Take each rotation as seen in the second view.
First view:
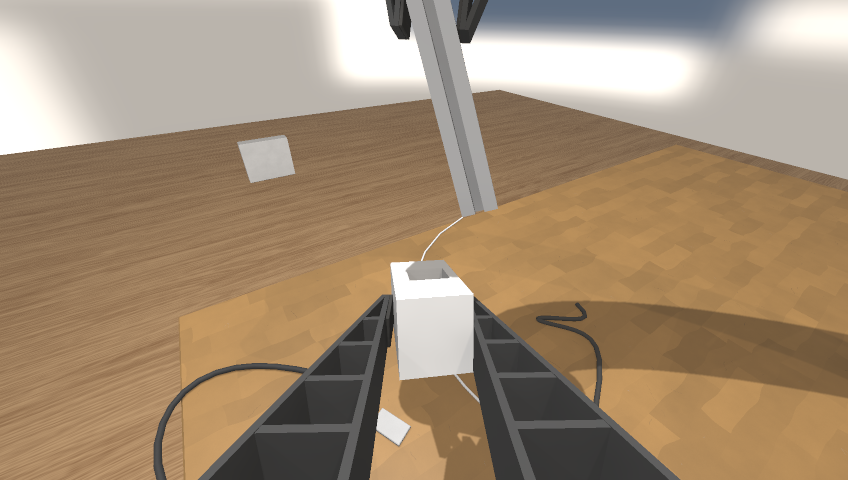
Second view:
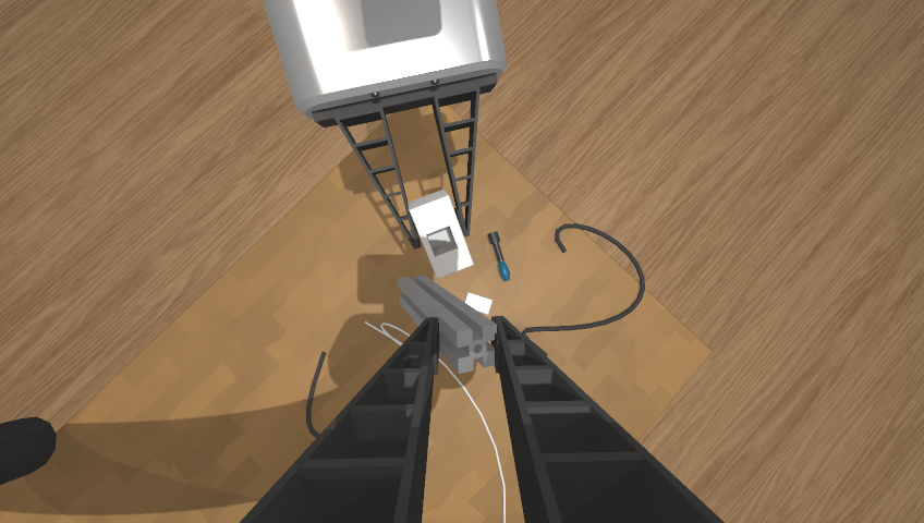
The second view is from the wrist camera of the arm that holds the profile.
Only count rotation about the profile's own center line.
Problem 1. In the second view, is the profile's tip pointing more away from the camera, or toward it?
Away
